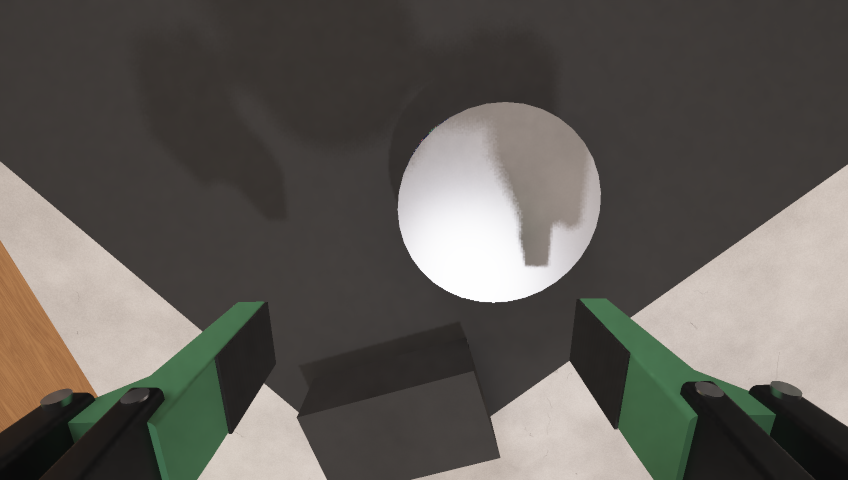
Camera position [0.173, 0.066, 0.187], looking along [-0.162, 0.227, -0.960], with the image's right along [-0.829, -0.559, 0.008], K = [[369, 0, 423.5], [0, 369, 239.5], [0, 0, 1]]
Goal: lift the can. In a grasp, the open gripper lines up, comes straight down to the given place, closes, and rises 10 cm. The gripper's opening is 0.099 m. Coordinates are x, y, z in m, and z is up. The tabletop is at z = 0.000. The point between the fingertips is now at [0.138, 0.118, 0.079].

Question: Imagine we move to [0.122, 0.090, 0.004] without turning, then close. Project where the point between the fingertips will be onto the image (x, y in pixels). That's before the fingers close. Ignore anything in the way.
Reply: [478, 232]

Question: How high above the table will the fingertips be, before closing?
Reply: 0.004 m

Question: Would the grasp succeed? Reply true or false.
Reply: true
